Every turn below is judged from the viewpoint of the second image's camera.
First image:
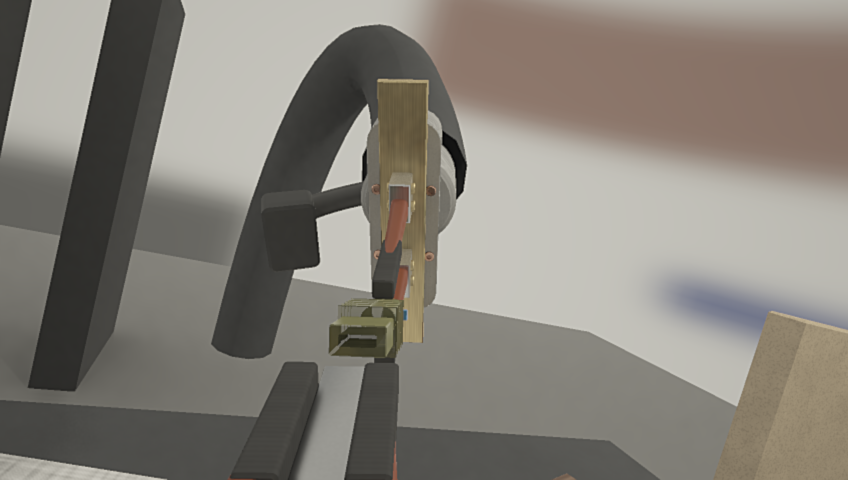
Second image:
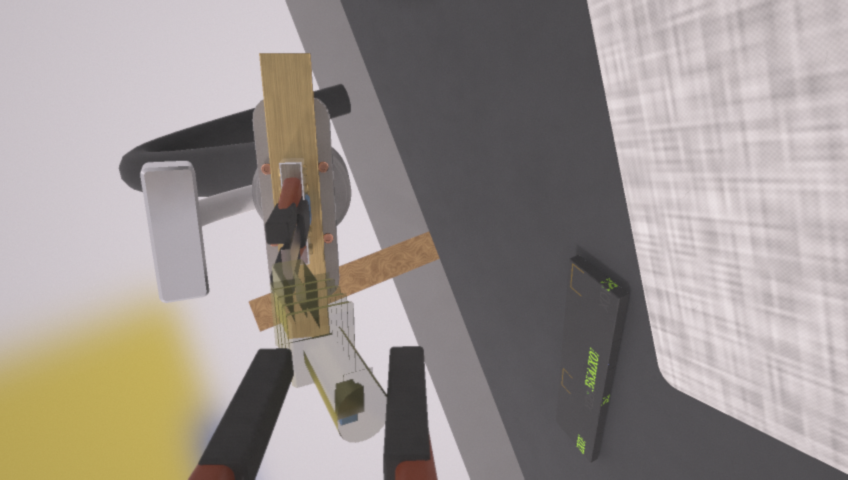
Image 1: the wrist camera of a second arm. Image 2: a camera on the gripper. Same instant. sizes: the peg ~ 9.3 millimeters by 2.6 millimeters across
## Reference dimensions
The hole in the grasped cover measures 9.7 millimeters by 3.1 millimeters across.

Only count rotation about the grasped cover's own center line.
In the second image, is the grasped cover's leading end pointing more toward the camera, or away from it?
Away
